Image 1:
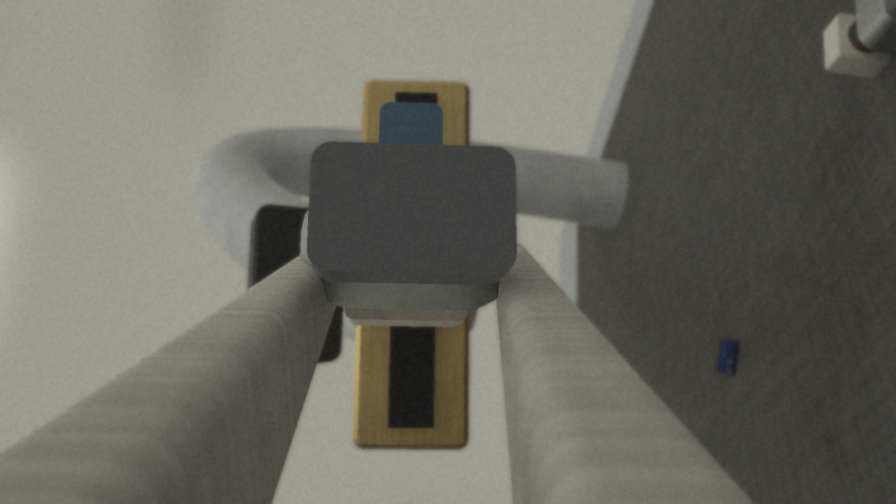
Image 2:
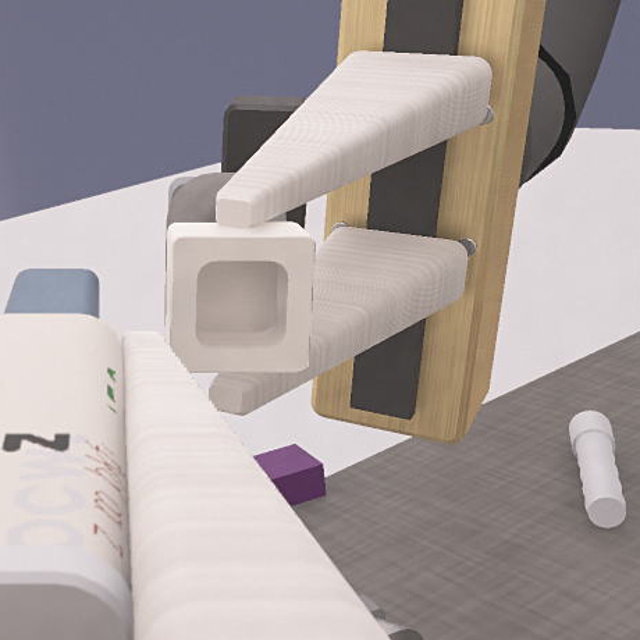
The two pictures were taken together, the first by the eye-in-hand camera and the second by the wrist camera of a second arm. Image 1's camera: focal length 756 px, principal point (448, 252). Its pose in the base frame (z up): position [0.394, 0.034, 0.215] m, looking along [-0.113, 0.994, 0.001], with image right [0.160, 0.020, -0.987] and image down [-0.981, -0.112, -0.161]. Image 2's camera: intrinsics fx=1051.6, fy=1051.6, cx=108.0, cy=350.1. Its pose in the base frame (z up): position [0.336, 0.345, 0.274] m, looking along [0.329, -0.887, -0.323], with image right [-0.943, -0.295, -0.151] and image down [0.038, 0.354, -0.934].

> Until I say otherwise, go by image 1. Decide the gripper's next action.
Tilt the gripped piece's tail end 2.1 degrees left, pivoting on its leading end. Shift the gripped piece 0.7 mm right and 29.6 mm toward the top of the picture. Then slide it straight on.
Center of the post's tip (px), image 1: (411, 132)
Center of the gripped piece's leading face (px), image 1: (406, 270)
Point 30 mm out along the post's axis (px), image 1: (409, 73)
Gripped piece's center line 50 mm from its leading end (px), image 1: (413, 211)
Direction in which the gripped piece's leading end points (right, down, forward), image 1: [-0.07, 0.19, 0.98]
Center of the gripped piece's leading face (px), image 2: (241, 305)
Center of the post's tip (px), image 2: (57, 309)
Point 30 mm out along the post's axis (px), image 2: (64, 264)
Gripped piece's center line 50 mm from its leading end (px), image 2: (211, 247)
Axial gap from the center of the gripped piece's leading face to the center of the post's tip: 0.6 mm
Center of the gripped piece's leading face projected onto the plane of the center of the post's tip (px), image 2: (242, 306)
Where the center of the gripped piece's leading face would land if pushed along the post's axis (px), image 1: (406, 270)
